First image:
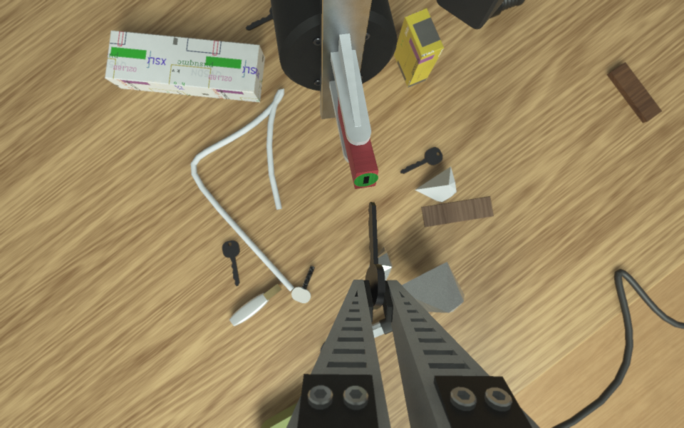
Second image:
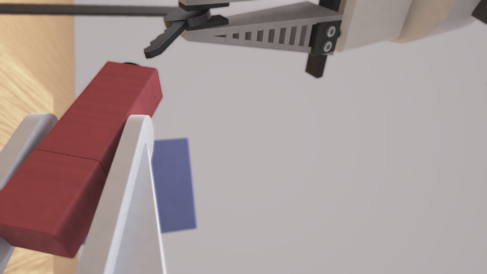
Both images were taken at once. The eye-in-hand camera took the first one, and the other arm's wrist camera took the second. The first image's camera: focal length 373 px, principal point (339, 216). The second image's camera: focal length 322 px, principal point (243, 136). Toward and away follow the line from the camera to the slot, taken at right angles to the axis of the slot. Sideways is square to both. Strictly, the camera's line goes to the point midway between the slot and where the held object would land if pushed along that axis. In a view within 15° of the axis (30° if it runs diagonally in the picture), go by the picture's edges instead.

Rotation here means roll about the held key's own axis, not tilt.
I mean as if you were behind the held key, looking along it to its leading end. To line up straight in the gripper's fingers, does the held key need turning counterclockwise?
Yes
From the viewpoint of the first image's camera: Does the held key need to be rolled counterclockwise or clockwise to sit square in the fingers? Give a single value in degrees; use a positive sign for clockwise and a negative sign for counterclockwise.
-13
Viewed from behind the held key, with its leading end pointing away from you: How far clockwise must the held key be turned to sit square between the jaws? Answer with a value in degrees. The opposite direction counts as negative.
-13
